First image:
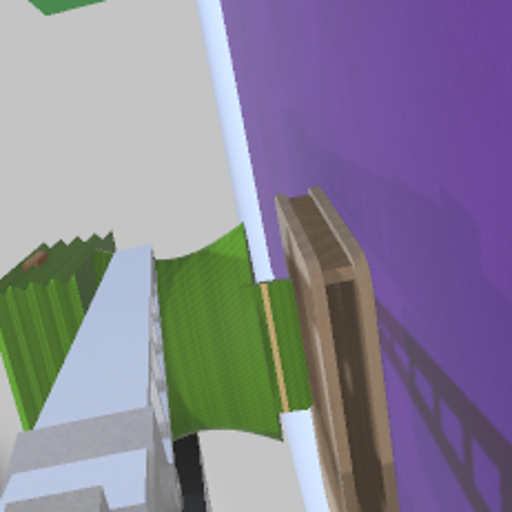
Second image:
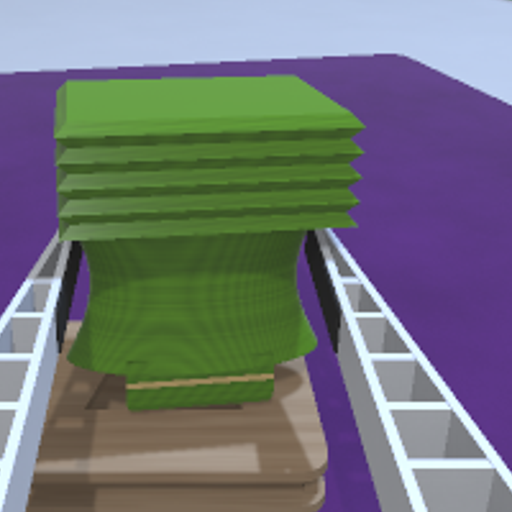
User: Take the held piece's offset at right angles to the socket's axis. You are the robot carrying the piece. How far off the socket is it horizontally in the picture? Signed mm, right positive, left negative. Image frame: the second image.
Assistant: +6.9 mm
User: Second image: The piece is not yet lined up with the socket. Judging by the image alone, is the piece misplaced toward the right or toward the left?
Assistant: Toward the right
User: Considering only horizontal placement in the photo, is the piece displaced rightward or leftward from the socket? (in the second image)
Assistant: It's displaced rightward.
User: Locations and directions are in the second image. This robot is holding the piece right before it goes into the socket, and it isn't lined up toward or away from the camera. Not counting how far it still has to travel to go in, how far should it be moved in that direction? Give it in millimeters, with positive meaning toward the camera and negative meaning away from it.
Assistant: -3.0 mm
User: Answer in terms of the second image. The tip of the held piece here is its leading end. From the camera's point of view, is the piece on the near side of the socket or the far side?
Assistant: The near side.
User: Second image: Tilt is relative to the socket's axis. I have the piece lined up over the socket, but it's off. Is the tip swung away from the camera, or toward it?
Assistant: Toward the camera.
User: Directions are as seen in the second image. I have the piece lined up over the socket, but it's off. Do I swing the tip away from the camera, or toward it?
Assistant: Away from the camera.
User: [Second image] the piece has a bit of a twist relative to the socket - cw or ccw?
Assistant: ccw
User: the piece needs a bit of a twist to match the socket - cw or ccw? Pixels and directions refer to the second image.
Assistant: cw
